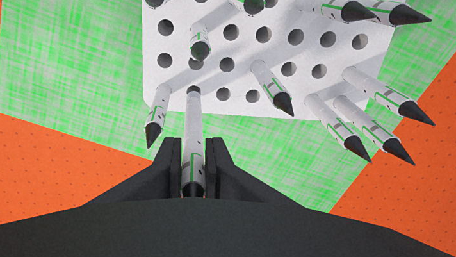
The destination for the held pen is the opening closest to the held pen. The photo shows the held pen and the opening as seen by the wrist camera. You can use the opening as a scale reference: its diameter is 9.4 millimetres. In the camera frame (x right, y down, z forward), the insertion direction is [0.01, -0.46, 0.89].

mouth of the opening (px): (193, 92)
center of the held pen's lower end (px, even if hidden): (193, 97)
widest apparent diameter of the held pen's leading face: 11 px
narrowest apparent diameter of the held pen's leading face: 10 px
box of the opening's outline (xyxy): [186, 85, 201, 99]
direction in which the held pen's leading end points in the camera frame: [0.01, -0.46, 0.89]
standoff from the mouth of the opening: 6 mm
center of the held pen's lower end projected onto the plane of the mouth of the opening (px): (193, 93)
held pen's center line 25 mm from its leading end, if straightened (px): (193, 114)

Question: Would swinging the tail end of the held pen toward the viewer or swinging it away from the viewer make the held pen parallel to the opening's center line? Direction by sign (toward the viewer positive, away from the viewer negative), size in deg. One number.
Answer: 0
